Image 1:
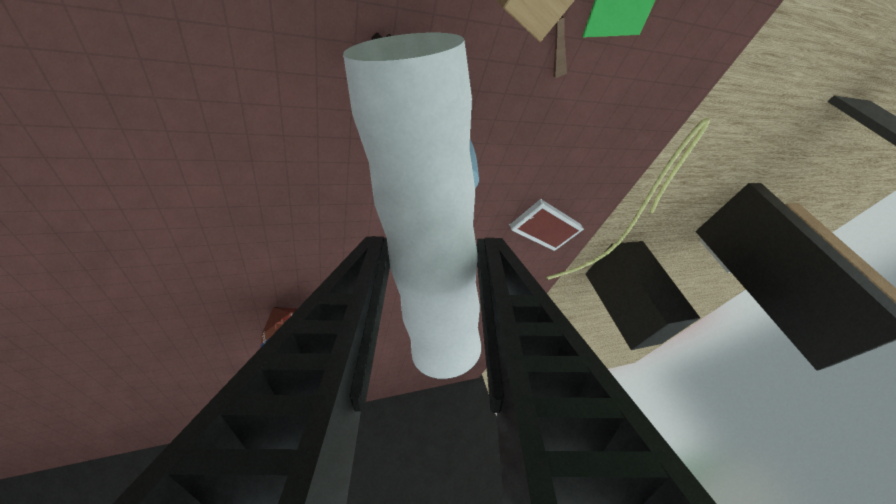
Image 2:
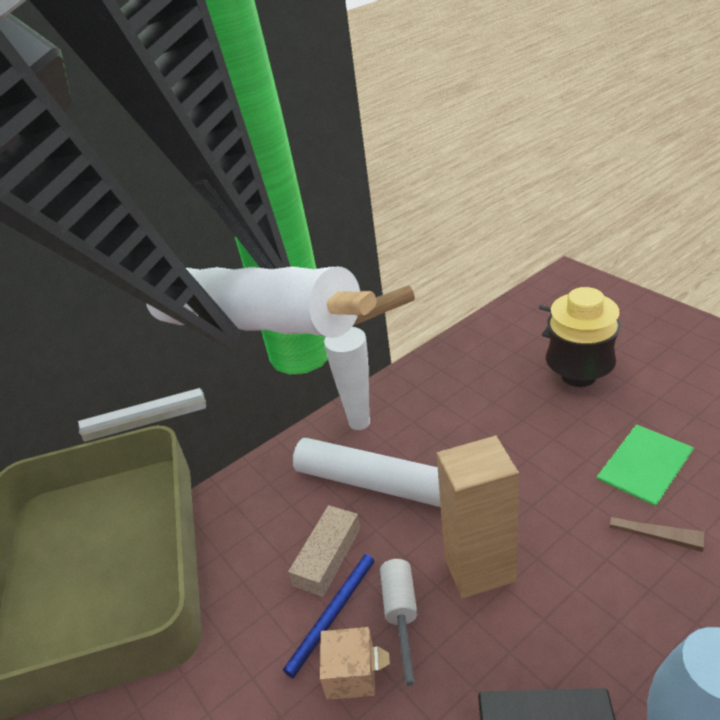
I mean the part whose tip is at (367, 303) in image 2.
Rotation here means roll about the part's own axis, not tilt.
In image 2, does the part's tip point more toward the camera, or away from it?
Toward

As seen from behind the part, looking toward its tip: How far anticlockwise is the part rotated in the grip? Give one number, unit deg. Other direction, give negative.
17

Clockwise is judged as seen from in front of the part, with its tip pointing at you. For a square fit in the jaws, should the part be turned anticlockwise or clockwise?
Anticlockwise
